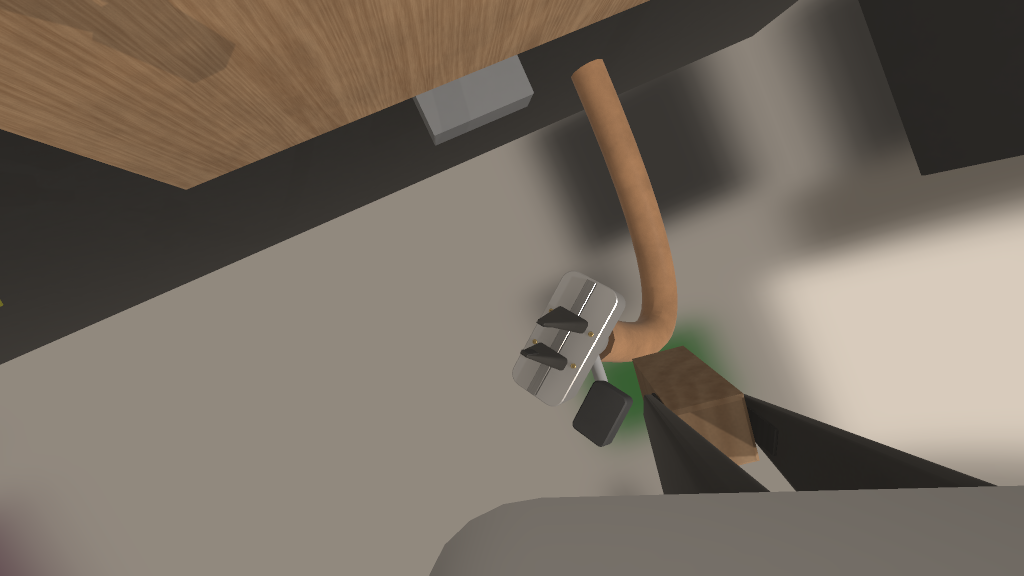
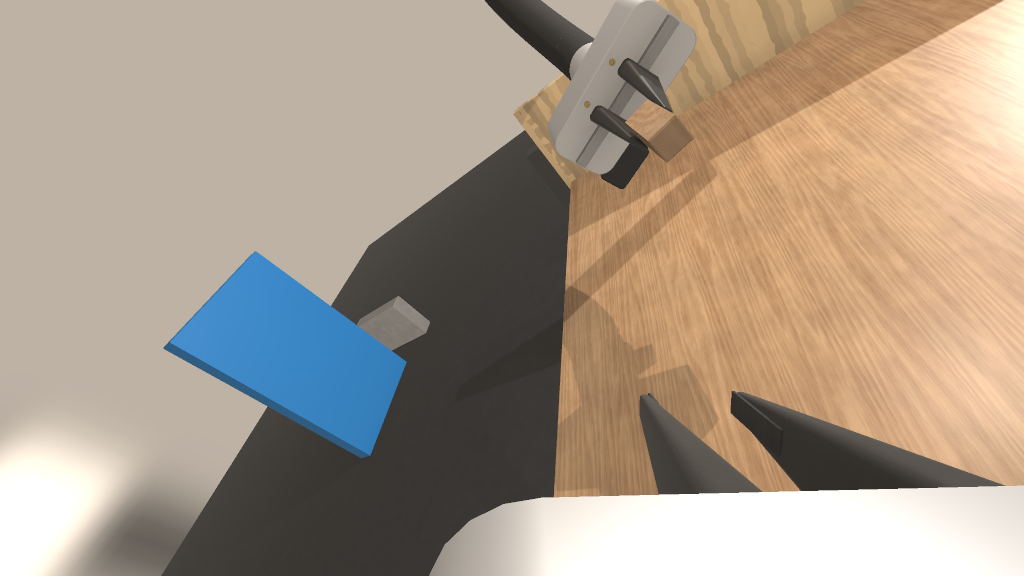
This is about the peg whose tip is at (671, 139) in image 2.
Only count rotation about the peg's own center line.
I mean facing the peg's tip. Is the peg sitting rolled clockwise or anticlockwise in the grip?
Clockwise
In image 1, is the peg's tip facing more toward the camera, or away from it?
Away
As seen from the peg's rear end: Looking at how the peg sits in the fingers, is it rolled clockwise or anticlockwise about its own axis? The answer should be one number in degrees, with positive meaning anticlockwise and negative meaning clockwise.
15
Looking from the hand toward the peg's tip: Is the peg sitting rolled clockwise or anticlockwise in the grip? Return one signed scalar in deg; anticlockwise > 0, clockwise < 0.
15
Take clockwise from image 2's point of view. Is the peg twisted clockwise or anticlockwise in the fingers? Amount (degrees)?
Clockwise, 15°
